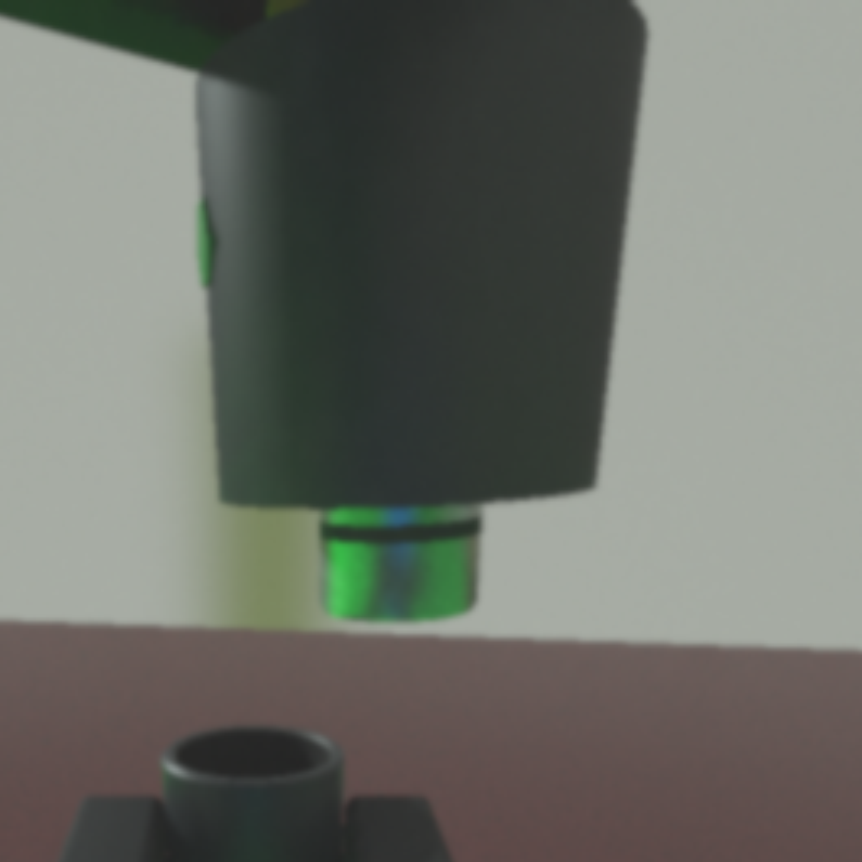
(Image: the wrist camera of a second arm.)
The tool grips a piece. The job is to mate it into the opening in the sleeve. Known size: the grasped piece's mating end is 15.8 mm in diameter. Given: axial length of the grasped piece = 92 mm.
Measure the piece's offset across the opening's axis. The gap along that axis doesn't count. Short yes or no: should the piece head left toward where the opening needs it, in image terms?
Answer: Yes
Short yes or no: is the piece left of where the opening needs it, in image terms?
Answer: No
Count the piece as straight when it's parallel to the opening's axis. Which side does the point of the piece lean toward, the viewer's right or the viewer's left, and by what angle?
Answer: The viewer's right, 2°
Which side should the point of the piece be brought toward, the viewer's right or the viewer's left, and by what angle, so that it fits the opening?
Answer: The viewer's left, 2°
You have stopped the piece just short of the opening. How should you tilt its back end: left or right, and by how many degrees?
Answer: Right, 2°
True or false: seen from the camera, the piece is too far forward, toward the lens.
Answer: True
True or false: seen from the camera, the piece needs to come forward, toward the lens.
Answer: False
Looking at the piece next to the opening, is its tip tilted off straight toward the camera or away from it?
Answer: Its tip is tilted off away from the camera.
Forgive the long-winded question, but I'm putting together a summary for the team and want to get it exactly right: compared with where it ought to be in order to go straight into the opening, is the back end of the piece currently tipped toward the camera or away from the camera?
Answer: Toward
